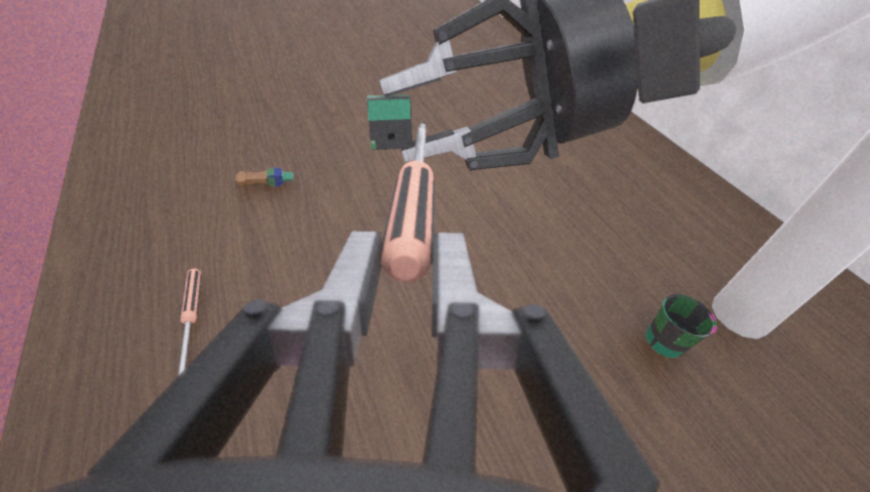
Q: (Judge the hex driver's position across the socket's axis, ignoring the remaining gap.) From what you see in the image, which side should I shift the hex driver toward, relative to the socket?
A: The left
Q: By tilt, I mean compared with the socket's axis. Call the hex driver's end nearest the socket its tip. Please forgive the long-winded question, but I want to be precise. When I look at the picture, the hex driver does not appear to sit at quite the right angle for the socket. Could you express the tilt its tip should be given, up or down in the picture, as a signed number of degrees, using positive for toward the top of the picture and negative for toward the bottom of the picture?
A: -5°
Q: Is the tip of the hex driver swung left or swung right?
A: It's swung right.
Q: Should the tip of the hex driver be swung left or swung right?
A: It should be swung left.
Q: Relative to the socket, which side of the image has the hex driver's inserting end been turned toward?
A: Right
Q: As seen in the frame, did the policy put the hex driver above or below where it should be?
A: Above
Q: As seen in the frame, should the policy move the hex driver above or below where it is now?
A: Below
